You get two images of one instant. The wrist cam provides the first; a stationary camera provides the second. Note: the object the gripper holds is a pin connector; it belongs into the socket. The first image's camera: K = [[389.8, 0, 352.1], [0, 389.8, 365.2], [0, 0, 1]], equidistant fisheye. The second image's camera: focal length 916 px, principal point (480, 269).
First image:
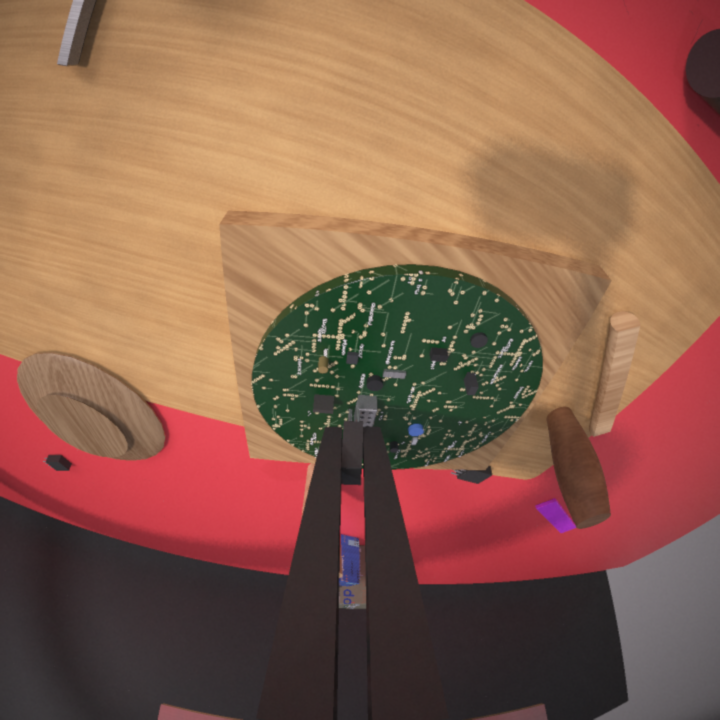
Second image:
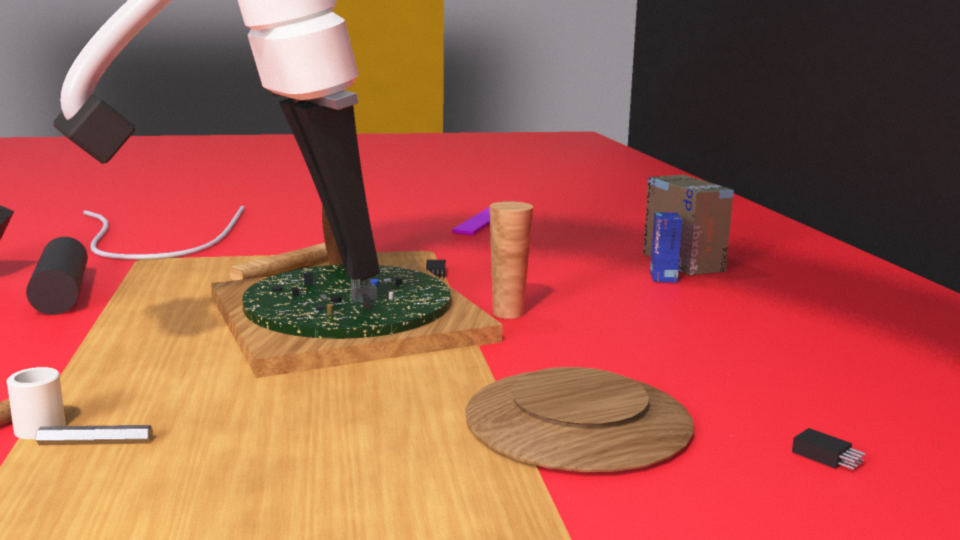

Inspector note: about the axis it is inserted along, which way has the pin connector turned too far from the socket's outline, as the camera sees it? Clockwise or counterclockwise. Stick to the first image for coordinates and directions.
counterclockwise

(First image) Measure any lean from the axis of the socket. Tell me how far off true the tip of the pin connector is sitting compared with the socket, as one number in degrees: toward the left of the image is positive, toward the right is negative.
-2°

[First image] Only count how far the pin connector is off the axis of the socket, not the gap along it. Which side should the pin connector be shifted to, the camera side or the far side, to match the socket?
The far side, 4 mm.

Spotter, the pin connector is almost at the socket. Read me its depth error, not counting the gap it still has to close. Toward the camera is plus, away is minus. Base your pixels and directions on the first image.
+4 mm

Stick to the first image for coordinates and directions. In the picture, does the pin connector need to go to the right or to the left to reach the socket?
It needs to go to the right.

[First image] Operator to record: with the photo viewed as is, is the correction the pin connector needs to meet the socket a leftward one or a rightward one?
Rightward
